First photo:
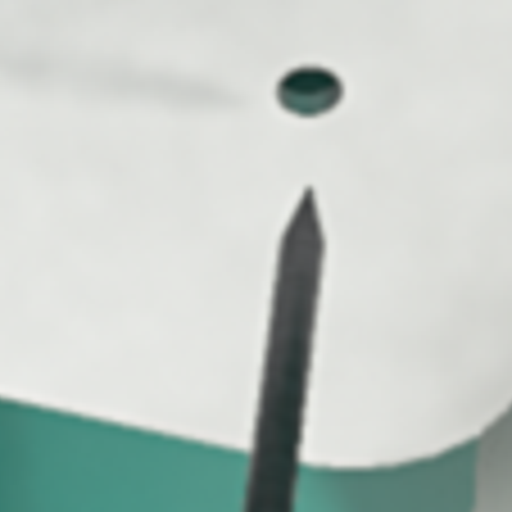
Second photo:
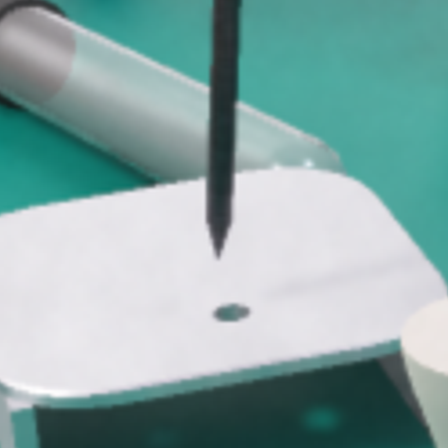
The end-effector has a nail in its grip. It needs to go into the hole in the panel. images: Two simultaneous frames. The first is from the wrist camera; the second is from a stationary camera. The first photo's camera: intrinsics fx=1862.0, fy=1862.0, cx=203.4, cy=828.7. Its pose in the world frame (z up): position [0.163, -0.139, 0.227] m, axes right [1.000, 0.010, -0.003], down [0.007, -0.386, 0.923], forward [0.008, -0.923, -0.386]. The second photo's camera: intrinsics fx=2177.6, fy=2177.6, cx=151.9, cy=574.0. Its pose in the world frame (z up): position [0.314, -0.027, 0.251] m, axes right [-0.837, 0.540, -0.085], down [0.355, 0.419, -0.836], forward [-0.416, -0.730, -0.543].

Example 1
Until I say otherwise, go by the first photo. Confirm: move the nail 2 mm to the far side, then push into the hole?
No. That move goes the wrong way. Tilt the nail's back end 6.8° right, pivoting on its leading end. Move the nail 2 mm to the near side. Then push it straight in.
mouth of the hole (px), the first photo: (309, 92)
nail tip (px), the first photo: (309, 187)
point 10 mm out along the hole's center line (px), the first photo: (311, 196)
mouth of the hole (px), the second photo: (231, 312)
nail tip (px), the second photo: (217, 258)
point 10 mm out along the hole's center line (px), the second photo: (226, 244)
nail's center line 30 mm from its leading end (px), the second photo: (225, 33)
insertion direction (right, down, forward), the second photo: [0.08, 0.84, 0.54]
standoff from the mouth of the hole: 7 mm
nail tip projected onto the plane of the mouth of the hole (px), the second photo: (221, 307)
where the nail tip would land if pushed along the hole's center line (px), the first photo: (307, 114)
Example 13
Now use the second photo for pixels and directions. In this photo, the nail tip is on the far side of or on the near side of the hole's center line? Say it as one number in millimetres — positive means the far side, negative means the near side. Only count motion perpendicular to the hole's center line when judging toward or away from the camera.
2
